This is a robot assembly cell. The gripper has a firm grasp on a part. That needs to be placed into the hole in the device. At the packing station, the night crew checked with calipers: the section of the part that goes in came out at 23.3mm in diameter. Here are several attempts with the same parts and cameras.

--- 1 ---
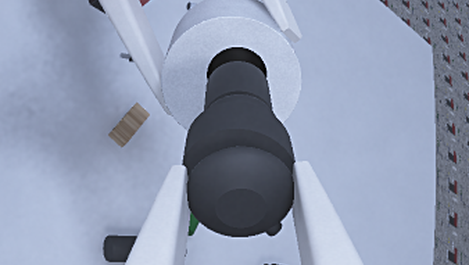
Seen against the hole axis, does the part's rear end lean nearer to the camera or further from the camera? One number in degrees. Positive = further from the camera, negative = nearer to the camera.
0
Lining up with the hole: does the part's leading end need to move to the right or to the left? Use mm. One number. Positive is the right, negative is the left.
0.0
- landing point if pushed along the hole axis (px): [236, 75]

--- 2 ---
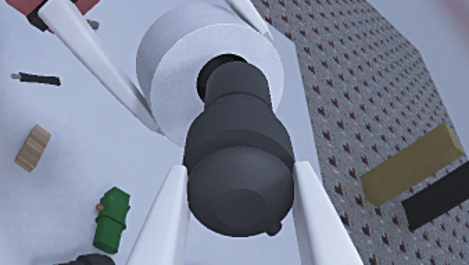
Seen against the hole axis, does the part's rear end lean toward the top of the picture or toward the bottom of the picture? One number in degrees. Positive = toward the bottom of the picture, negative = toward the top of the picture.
1
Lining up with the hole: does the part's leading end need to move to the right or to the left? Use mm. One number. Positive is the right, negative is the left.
-0.1
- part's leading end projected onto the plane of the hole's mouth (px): [225, 75]

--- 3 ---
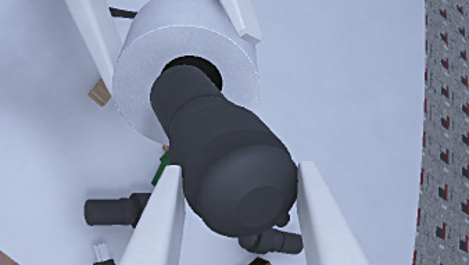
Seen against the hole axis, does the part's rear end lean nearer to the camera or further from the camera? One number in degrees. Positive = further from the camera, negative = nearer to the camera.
-11
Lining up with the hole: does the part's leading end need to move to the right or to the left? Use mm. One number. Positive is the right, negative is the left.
3.4
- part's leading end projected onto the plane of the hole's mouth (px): [181, 84]

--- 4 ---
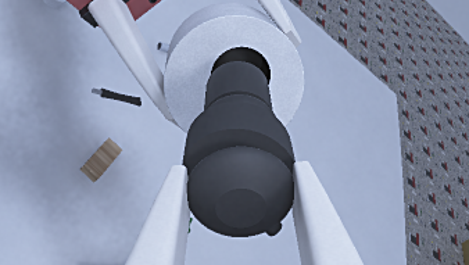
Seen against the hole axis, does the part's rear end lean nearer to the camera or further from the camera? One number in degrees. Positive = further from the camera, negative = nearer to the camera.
5
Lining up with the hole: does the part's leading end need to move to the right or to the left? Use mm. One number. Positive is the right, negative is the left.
2.9
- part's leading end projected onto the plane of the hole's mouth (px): [234, 79]

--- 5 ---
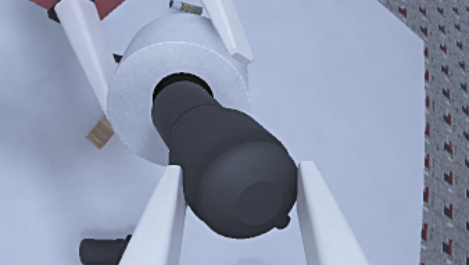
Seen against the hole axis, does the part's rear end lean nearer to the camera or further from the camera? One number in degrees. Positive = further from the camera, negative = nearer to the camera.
-12
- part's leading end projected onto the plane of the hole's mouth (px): [183, 100]

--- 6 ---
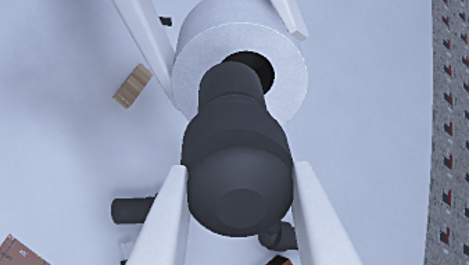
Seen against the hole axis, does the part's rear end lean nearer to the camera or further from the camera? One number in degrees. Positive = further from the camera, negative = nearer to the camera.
-8
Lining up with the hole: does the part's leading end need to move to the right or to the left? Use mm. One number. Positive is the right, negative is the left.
6.0
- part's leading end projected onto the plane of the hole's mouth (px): [230, 67]

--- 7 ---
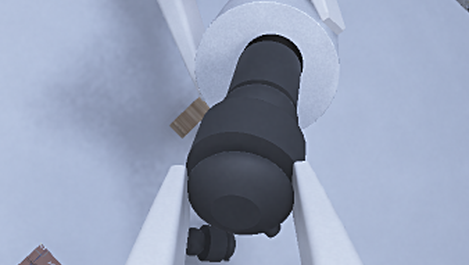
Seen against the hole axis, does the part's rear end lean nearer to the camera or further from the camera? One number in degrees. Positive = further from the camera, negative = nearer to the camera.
8
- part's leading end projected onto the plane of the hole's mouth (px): [272, 59]

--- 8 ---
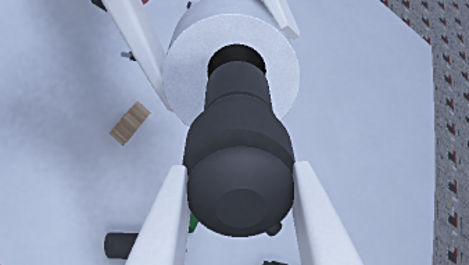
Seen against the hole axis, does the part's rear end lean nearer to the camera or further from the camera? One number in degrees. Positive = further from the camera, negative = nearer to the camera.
0
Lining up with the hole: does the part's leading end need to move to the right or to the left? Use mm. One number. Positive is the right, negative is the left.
-0.1
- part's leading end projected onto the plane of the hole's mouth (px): [236, 71]
